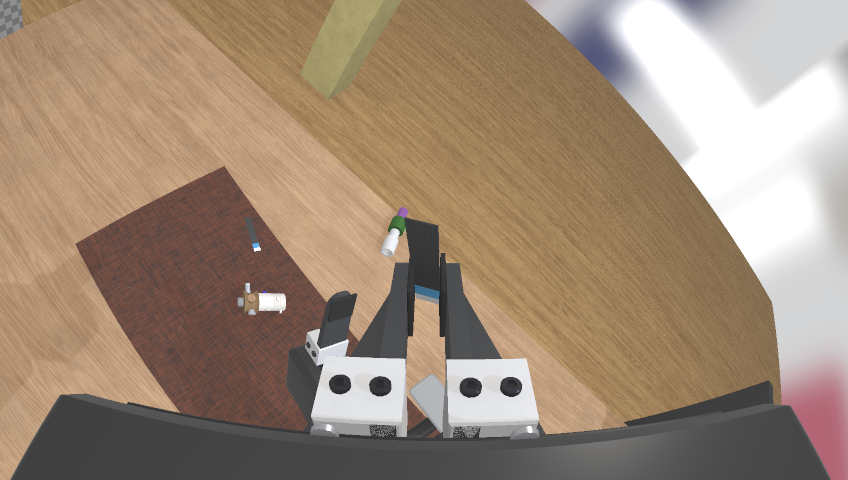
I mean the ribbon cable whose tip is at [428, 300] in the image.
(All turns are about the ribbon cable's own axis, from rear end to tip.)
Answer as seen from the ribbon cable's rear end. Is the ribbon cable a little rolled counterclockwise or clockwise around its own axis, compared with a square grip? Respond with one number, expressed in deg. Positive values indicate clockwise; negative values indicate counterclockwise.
17
